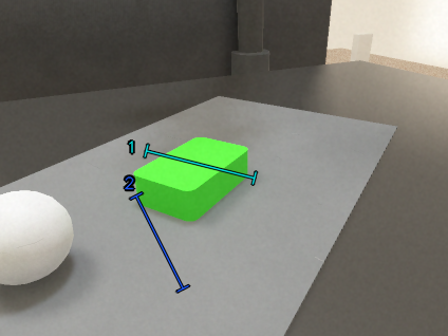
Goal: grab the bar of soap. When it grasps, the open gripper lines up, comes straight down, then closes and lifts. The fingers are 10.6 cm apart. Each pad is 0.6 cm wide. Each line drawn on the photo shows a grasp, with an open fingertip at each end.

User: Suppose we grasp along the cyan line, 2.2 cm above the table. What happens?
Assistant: It's held firmly, and lifts cleanly.
